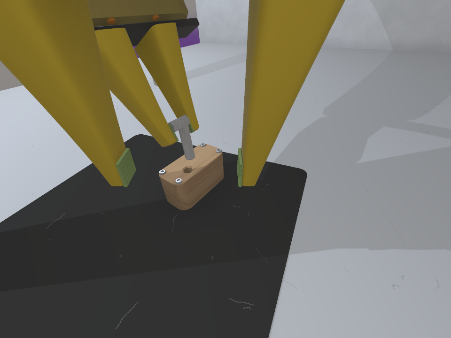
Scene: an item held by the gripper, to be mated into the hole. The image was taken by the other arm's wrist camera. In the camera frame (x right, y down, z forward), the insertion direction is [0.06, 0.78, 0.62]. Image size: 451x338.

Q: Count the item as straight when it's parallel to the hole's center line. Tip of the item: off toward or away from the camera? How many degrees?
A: Toward, 4°

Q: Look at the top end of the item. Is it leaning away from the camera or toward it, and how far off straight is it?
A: Away from the camera, 4 degrees

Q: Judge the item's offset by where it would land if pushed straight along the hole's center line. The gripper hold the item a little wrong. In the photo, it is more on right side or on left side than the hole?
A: Right side

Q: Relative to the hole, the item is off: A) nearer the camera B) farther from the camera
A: A

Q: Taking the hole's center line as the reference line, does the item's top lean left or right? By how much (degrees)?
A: Left, 2°

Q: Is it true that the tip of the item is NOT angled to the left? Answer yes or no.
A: yes

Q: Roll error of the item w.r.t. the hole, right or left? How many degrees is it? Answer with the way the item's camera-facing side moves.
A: Unclear from this view: somewhere between 6° left and 35° right. I'd look again from closer, or from another side.

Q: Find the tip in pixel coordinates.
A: [190, 157]

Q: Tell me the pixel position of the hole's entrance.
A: [187, 169]

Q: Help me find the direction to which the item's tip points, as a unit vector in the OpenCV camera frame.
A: [0.11, 0.81, 0.57]

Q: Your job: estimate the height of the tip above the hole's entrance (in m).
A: 0.016 m

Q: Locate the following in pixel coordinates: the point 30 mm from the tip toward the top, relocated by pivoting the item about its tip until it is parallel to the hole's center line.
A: [184, 128]

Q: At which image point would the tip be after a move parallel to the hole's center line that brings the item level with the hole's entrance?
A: [192, 171]

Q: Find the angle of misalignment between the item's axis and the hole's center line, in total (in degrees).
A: 5°
